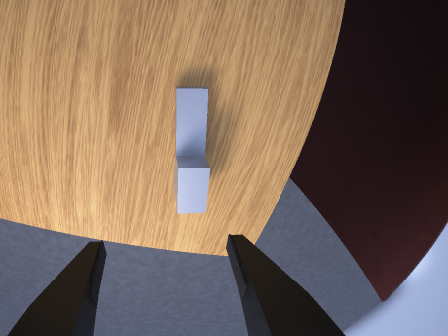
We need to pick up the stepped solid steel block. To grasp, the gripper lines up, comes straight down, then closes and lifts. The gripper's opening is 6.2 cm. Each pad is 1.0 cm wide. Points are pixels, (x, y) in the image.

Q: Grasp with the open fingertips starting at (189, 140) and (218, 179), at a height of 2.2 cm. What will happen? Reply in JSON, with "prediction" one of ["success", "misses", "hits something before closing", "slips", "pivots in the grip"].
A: {"prediction": "slips"}
